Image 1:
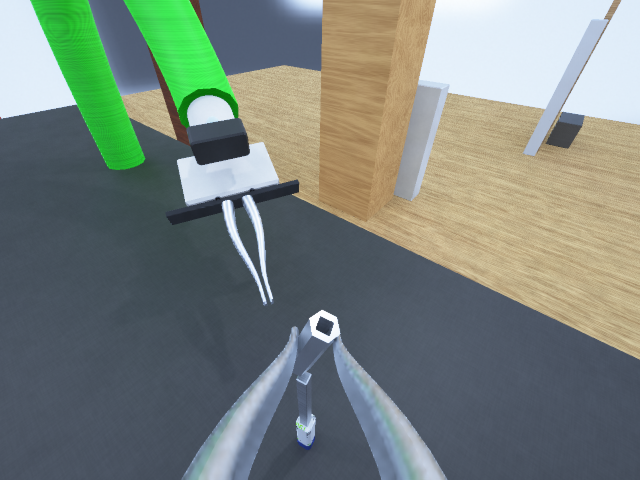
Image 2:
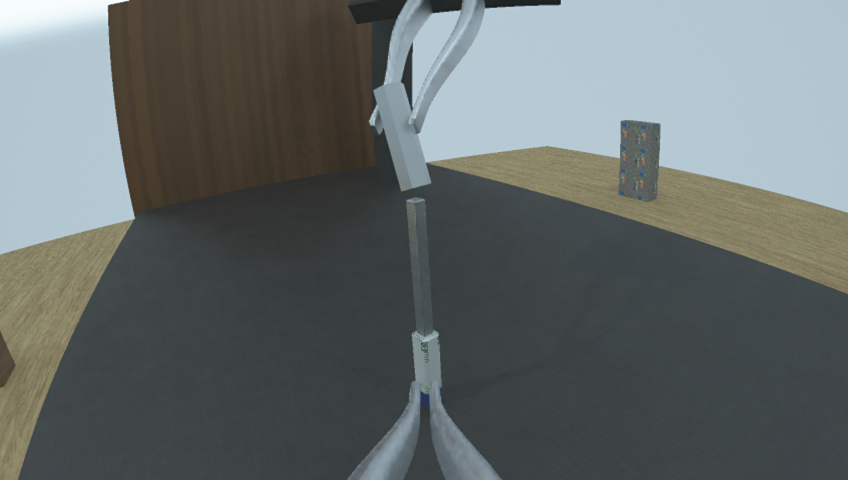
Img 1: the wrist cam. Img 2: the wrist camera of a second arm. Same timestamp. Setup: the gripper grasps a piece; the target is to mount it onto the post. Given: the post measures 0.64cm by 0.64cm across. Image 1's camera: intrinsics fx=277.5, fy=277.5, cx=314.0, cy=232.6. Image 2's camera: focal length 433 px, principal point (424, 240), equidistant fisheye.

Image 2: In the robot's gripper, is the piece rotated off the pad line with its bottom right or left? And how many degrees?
right, 16°

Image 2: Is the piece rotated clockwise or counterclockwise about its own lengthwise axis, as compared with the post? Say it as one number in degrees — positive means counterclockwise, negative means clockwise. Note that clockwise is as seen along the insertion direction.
8

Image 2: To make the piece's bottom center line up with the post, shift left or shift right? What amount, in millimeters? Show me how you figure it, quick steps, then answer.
Bottom at (416, 187), post at (415, 199)
Gap along the axis ≈ 6.5 mm
Pushed straight on, it lands at (417, 202)
Its miss has a component of 2.1 px right
Scale that way ≈ 2.23 px/mm
Offset = 2.1 / 2.23 = 0.9 mm
Answer: left, 0.9 mm

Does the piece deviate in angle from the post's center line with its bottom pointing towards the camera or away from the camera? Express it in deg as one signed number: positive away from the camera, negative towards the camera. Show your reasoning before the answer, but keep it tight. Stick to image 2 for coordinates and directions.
If it were straight, the piece would be seen about 77° from end-on
It's seen about 90° from end-on
Its upper end leans 90 - 77 = 13° away from the camera, so its bottom points towards the camera
Answer: -13

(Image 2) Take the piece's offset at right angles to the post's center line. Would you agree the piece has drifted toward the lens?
Yes

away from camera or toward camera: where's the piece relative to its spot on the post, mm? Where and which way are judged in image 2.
toward camera, 5.4 mm

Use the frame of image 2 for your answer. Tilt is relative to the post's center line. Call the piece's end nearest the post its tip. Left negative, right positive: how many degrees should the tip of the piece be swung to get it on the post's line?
-12°

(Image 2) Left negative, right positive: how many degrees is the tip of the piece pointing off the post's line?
12°
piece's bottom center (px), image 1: (298, 362)
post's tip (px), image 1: (303, 376)
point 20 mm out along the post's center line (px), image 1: (303, 358)
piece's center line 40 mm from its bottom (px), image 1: (320, 332)
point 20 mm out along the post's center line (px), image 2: (412, 155)
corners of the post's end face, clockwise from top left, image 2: (407, 199), (416, 197), (423, 198), (414, 201)
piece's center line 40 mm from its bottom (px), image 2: (392, 101)
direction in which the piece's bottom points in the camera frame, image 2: [0.27, 0.96, 0.12]
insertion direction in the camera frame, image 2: [0.06, 0.94, 0.34]
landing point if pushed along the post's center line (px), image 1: (298, 367)

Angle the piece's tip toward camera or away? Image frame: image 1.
toward

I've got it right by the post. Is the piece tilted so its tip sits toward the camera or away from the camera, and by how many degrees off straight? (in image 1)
Tip away from the camera, 9°
